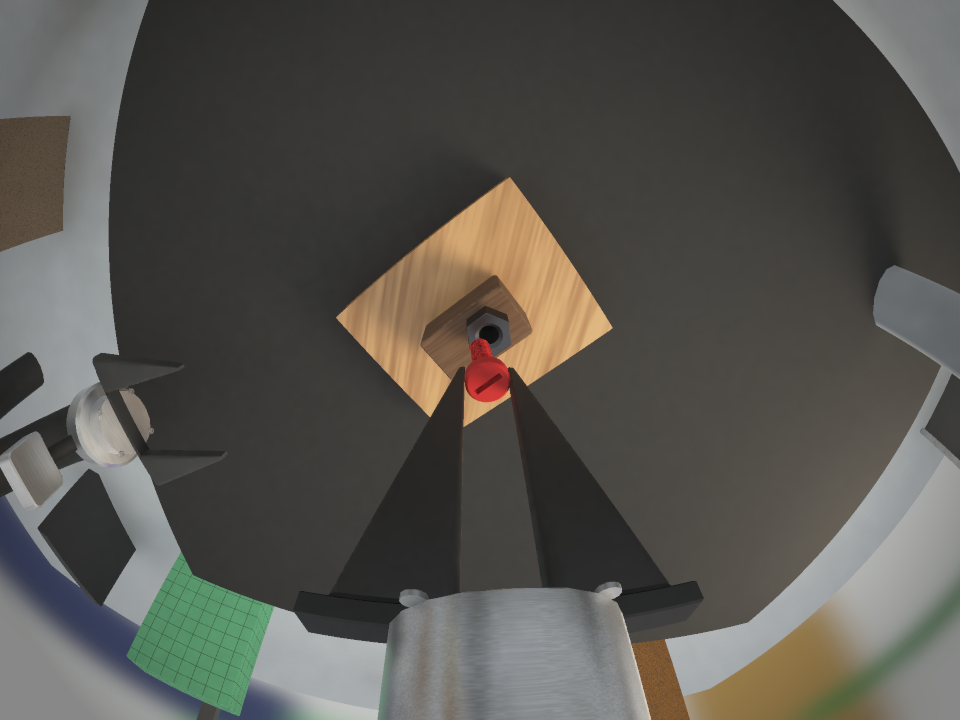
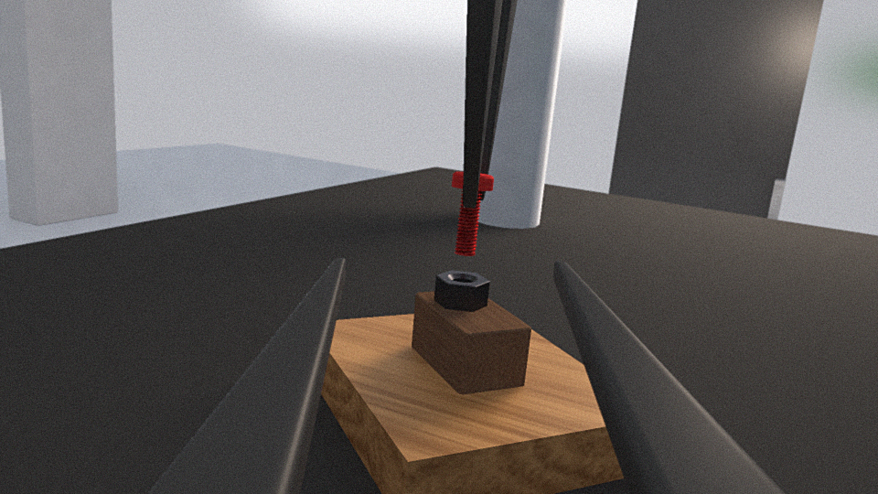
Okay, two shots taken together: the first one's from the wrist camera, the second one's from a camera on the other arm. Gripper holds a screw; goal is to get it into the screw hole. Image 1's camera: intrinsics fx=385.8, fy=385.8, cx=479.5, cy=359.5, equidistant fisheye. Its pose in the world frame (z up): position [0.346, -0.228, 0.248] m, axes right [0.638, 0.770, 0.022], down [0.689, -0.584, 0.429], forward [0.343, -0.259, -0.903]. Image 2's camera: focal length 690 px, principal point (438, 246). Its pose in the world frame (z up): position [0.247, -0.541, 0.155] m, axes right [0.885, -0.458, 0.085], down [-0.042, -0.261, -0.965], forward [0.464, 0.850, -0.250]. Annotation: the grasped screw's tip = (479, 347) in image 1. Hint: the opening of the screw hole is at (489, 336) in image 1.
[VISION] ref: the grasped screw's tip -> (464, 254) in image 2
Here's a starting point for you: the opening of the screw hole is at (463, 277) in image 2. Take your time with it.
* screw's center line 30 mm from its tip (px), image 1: (486, 375)
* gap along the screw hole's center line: 13.2 mm
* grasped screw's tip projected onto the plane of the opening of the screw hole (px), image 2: (462, 281)
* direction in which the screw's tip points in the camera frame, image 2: [-0.10, 0.98, 0.18]
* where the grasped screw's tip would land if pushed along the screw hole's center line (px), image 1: (479, 337)
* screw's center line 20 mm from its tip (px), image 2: (469, 211)
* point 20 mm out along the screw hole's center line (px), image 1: (490, 351)
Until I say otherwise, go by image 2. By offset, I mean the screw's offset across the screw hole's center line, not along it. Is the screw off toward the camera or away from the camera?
toward the camera
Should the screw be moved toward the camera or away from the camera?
away from the camera
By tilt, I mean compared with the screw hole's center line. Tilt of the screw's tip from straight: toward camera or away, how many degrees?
Toward, 4.1°
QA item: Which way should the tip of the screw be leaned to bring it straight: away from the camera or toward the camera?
The tip should be leaned 4.1° away from the camera.
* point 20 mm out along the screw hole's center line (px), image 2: (466, 237)
